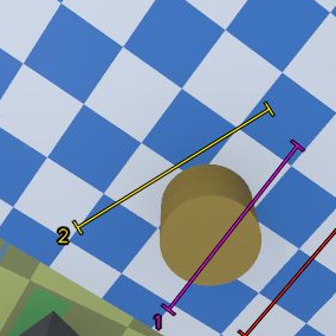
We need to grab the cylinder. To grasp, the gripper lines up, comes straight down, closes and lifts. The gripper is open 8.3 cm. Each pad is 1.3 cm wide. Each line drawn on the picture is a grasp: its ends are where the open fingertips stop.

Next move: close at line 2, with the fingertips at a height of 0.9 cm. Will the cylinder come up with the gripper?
No
